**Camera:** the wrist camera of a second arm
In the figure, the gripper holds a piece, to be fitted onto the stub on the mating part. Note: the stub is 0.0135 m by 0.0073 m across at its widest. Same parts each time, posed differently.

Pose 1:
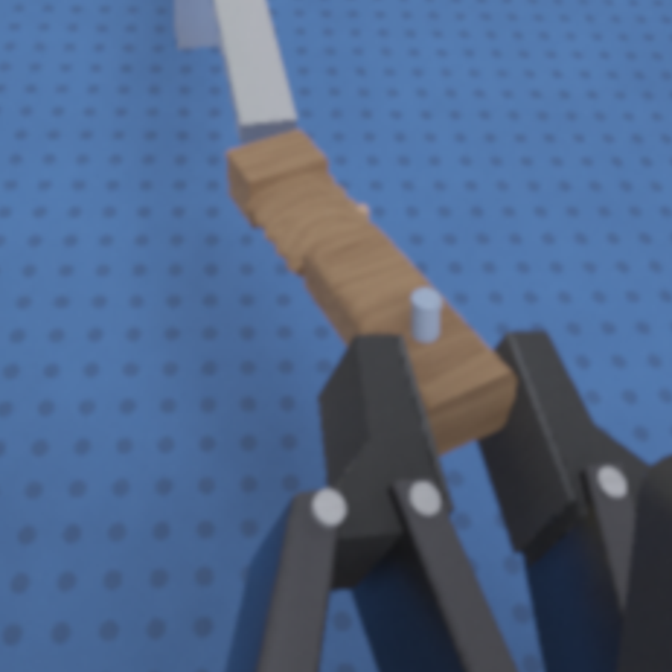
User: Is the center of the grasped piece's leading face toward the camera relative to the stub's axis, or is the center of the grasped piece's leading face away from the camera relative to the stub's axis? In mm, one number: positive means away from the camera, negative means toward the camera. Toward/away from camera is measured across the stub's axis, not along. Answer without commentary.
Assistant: 1
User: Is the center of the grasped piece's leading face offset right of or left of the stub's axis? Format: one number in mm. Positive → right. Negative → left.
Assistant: -2
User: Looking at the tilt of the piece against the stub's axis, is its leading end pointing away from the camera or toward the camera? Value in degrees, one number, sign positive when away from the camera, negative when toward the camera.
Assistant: 13
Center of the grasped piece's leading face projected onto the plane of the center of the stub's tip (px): (259, 136)
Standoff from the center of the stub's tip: 8 mm

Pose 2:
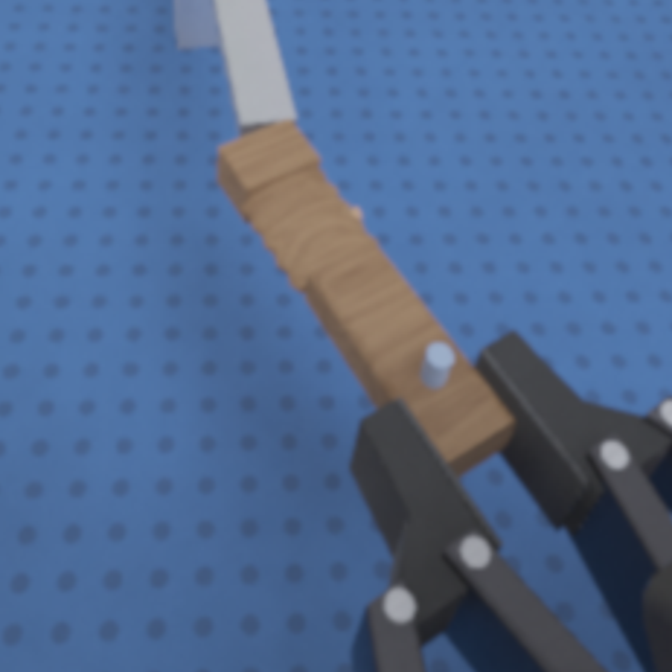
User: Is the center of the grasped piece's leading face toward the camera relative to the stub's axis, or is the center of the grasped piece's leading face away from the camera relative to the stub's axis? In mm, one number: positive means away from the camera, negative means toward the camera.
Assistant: -1
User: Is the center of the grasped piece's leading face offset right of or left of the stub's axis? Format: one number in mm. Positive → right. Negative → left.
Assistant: -4
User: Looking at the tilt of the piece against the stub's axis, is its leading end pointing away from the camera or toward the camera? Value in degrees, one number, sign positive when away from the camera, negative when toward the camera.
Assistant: -5
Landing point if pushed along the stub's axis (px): (249, 132)
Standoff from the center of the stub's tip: 5 mm

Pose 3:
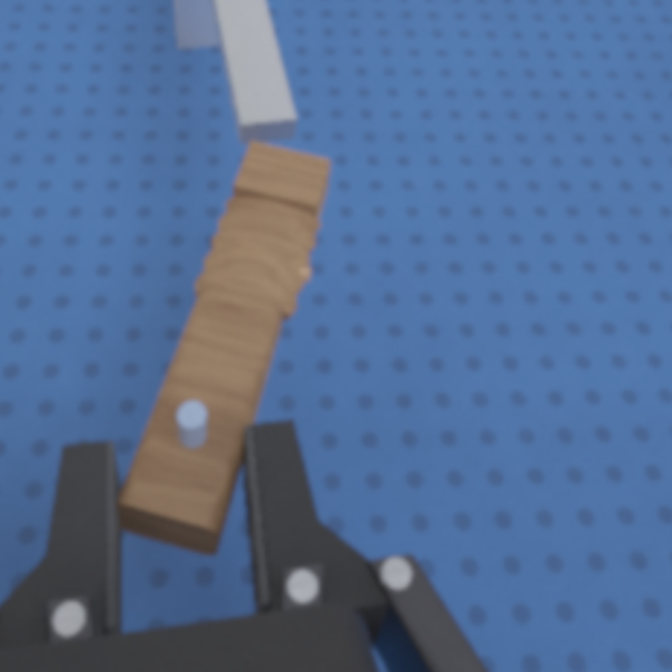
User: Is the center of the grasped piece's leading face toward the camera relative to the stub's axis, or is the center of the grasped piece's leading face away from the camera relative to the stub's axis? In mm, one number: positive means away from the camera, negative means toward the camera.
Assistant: 2
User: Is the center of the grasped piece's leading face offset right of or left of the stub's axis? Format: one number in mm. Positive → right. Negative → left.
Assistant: 3
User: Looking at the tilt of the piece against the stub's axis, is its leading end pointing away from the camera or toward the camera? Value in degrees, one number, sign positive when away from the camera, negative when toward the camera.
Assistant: 4
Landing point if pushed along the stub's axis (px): (281, 134)
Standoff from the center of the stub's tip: 10 mm

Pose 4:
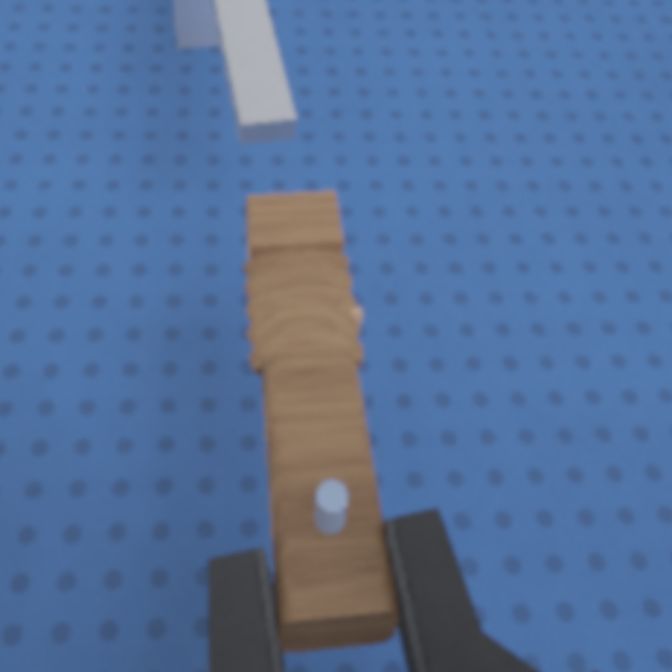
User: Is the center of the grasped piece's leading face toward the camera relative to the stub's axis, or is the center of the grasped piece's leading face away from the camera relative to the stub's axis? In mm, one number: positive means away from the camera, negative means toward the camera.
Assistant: -3
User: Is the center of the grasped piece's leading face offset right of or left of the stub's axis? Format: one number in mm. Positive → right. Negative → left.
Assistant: 1
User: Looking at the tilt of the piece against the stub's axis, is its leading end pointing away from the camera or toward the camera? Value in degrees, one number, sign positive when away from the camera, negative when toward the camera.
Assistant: 3
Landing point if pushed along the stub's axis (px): (269, 122)
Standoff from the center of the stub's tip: 26 mm
